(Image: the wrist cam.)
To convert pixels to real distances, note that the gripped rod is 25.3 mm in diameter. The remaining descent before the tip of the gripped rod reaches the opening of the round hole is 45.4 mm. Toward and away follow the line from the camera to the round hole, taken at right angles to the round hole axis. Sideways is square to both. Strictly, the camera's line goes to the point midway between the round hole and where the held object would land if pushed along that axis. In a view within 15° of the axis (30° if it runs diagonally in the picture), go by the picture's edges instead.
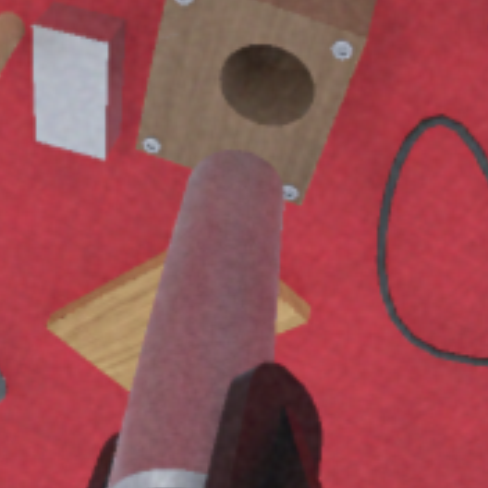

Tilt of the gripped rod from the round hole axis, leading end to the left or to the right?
Left

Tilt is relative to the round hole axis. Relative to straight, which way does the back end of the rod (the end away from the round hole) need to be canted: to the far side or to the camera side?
Far side

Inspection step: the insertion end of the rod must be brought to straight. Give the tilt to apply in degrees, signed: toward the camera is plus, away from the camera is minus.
14°
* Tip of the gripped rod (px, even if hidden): [236, 190]
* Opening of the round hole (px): [266, 86]
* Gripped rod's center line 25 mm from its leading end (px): [226, 243]
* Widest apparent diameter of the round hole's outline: 97 px
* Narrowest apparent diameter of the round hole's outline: 79 px
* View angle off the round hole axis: 36°
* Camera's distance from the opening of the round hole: 23.9 cm
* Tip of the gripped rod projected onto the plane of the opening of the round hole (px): [272, 93]
